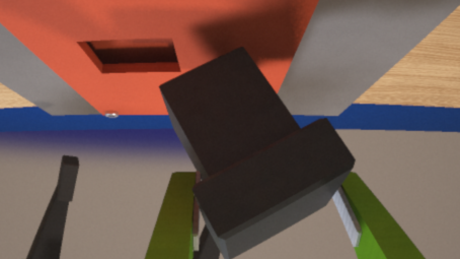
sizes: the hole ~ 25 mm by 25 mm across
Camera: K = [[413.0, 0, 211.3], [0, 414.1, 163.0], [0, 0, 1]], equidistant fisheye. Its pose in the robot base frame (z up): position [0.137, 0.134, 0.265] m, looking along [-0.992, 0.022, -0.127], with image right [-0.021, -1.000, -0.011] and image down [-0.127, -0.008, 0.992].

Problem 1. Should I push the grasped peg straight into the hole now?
Not yet. Swing the grasped peg's back end 26° left and 19° away from the camera, pivoting on its leading end. Move the grasped peg 19.9 mm left and 3.9 mm away from the camera. Then push it straight in.
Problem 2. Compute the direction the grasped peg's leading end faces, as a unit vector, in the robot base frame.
[-0.23, 0.48, -0.85]
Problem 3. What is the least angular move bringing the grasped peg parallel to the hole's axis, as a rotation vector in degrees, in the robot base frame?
[-29, -14, 0]
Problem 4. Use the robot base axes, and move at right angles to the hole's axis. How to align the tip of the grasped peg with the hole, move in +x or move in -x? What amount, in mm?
-x, 1.1 mm
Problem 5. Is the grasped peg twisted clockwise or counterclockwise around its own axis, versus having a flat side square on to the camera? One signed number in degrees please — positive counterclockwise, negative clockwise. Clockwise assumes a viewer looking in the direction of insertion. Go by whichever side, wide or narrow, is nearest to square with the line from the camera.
-12
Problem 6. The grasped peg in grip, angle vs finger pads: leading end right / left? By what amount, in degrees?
left, 28°
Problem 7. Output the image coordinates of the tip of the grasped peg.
(204, 87)
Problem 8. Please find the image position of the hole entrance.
(132, 57)
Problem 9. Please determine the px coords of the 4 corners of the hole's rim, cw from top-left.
(76, 41), (172, 37), (181, 71), (101, 73)
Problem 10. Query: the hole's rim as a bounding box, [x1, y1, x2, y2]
[76, 37, 181, 73]
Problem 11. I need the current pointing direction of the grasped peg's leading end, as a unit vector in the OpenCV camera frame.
[-0.46, -0.81, 0.35]
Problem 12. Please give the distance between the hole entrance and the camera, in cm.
11.7 cm
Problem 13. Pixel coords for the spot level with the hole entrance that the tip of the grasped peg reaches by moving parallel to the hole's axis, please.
(204, 54)
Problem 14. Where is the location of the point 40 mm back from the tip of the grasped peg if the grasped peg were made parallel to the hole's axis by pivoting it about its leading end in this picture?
(202, 240)
